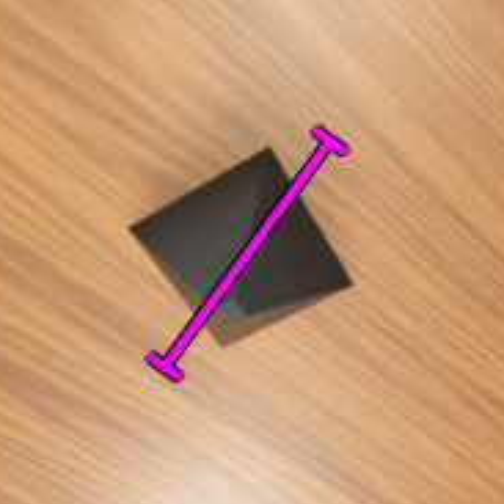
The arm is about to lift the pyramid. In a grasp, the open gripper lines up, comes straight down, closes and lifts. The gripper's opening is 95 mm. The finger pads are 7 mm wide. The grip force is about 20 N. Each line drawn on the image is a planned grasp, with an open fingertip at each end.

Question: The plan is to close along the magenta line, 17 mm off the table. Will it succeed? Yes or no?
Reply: No
